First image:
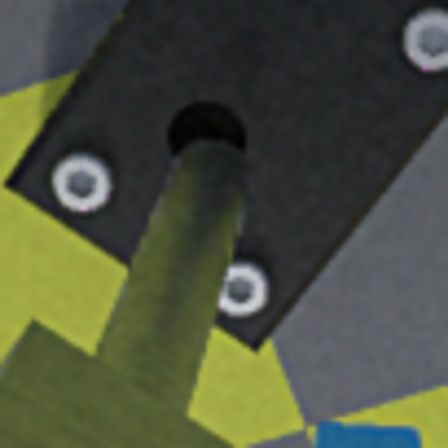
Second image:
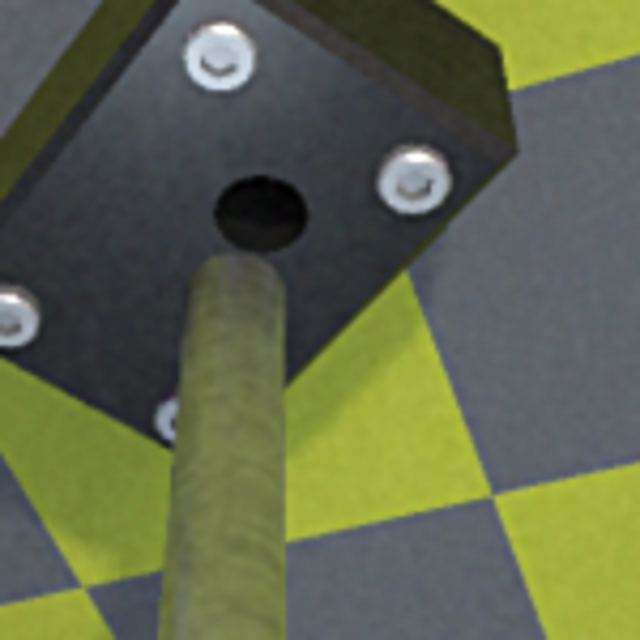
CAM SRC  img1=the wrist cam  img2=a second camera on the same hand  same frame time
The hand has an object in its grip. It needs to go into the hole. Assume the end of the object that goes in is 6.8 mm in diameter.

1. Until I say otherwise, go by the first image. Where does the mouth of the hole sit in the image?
[206, 138]

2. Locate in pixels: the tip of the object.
[212, 178]

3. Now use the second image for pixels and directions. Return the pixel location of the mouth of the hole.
[261, 214]

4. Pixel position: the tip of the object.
[234, 293]

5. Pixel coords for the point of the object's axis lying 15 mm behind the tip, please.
[229, 437]

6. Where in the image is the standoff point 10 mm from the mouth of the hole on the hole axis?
[256, 297]

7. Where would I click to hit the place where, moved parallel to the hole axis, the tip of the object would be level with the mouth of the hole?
[241, 213]

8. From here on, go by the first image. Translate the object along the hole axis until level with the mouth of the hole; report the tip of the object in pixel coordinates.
[223, 140]

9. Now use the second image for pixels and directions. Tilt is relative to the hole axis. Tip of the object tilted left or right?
Left

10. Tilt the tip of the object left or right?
Right

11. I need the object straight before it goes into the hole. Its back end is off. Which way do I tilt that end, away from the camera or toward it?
Away from the camera.

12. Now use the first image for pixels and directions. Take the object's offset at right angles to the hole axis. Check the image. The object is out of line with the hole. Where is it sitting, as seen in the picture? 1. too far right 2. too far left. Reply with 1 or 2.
1

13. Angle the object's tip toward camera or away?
away
